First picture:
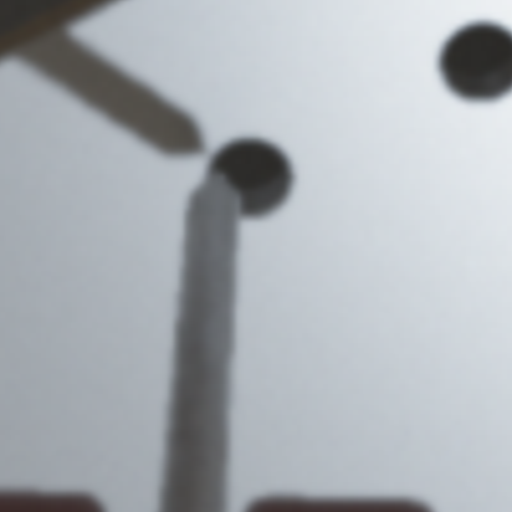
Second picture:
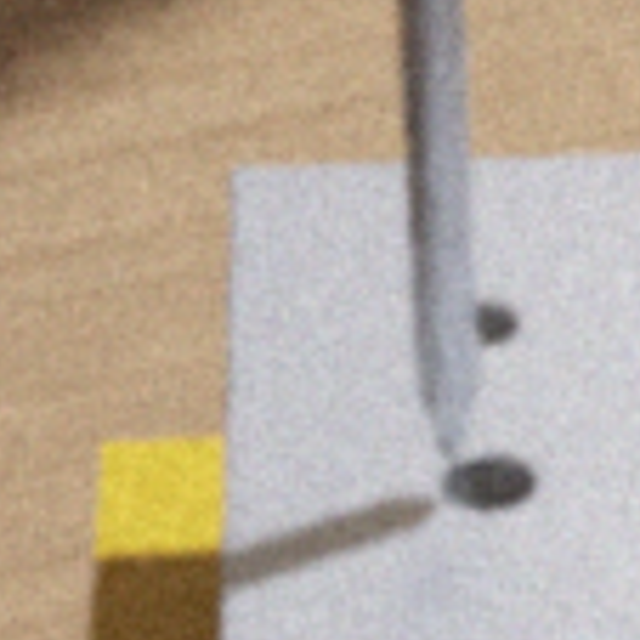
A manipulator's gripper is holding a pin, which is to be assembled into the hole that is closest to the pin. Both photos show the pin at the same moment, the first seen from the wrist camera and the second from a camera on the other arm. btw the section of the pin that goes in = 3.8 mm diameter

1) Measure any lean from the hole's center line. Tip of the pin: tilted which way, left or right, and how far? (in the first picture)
1.8° to the right
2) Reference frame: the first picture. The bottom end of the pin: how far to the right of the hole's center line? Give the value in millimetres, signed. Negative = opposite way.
-2
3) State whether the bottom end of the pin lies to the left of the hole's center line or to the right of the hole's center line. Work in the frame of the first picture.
Left
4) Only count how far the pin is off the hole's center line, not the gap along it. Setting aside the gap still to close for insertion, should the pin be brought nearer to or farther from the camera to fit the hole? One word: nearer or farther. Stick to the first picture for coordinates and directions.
farther
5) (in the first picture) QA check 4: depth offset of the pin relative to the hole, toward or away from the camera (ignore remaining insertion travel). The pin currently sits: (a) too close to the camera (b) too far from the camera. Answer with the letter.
a
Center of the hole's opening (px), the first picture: (249, 178)
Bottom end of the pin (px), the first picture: (215, 174)
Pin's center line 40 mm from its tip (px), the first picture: (196, 444)
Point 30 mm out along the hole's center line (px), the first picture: (256, 368)
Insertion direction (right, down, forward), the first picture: [0.01, -0.33, 0.94]
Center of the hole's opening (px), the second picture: (488, 480)
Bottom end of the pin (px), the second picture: (451, 464)
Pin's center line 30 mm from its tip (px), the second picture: (432, 46)
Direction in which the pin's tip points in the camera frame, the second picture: [-0.04, 0.83, 0.55]
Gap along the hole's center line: 2 mm
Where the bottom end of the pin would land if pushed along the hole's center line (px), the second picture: (451, 496)
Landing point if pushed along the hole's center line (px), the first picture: (215, 160)
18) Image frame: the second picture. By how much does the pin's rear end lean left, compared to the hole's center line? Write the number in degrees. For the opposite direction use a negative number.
0.8
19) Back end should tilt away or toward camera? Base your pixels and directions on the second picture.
away
